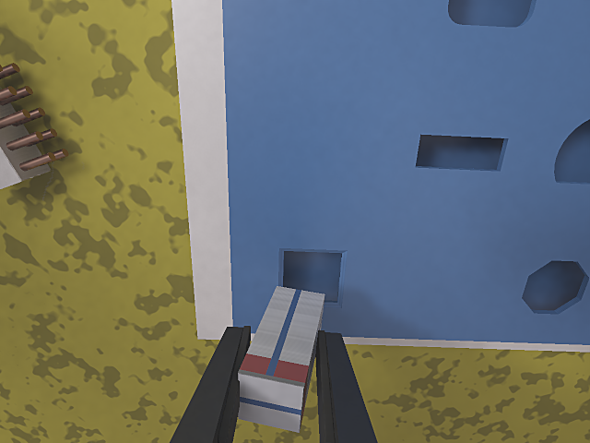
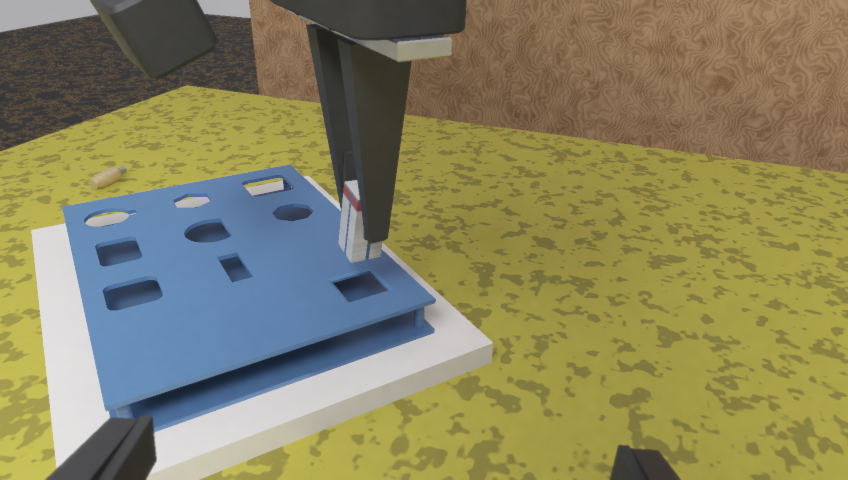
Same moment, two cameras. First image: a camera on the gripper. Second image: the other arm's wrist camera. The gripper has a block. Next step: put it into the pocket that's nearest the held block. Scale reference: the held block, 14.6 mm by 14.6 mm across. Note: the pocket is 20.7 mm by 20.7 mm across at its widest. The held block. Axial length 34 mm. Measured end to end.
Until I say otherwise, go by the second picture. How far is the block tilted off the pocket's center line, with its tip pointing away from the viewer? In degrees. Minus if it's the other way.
+9
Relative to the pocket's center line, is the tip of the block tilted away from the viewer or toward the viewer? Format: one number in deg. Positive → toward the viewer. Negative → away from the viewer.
-9
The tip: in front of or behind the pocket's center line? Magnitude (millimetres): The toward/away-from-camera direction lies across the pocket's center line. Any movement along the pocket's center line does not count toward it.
4.7 mm in front
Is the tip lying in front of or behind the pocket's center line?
in front
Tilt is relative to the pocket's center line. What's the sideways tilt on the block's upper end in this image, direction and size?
Right, 7°
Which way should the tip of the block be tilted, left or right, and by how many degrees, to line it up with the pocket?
Right, 7 degrees
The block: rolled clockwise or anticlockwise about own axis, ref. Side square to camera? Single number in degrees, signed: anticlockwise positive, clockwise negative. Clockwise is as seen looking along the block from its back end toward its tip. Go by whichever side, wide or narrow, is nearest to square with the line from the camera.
+28
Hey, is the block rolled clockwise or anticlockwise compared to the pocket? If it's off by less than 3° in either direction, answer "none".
none
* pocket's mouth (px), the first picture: [311, 279]
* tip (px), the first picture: [299, 309]
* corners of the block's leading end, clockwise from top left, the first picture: [276, 285], [325, 294], [320, 332], [274, 324]
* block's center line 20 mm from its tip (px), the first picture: [283, 358]
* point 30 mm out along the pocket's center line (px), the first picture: [314, 333]
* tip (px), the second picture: [359, 250]
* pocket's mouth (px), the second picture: [359, 283]
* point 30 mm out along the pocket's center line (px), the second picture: [357, 228]
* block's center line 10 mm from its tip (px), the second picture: [361, 232]
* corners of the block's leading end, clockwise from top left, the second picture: [338, 243], [367, 238], [380, 256], [350, 263]
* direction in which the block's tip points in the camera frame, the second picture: [-0.16, 0.79, 0.60]
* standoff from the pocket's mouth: 21.1 mm
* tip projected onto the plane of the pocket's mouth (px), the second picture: [360, 289]
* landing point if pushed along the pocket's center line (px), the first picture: [299, 274]
